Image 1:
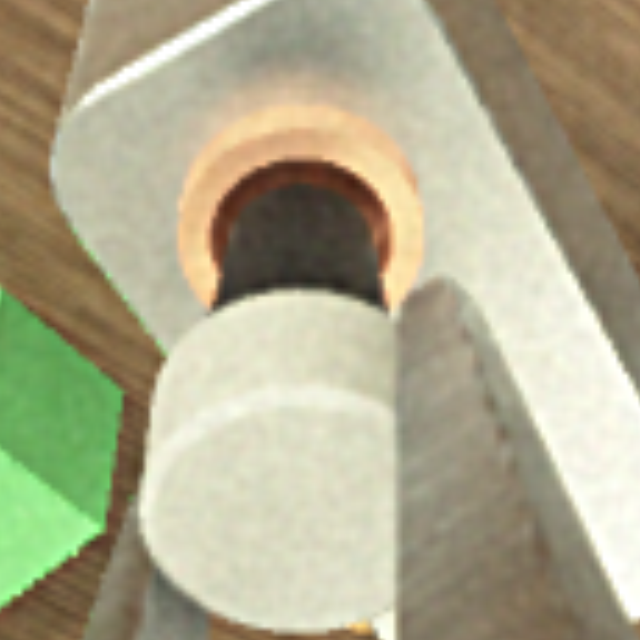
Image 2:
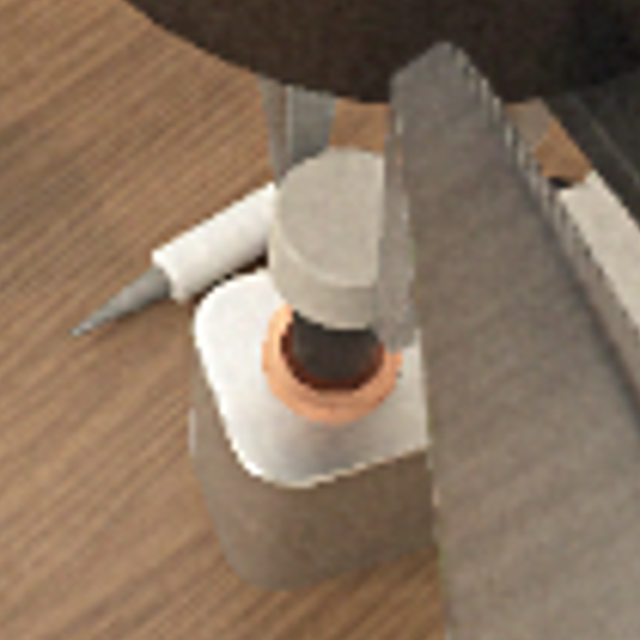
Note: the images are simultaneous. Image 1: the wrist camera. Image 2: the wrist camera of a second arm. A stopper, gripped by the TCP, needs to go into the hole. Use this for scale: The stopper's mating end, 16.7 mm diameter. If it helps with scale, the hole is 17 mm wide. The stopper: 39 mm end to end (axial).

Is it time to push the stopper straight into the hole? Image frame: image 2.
Yes. It's lined up and straight, so guide it straight in.
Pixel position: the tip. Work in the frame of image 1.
(300, 251)
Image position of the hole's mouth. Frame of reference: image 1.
(300, 242)
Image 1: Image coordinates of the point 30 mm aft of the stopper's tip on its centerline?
(298, 449)
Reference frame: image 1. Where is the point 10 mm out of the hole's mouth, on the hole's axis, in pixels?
(300, 300)
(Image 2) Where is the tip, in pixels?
(333, 342)
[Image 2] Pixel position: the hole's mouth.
(333, 347)
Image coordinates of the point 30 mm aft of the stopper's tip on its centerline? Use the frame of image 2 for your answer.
(347, 245)
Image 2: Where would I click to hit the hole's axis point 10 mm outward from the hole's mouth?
(337, 317)
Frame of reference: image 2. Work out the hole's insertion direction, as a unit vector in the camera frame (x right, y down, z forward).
[0.03, 0.42, 0.90]
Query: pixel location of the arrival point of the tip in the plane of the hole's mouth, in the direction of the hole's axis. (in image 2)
(333, 347)
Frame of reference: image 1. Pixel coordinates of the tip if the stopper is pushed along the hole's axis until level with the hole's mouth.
(300, 242)
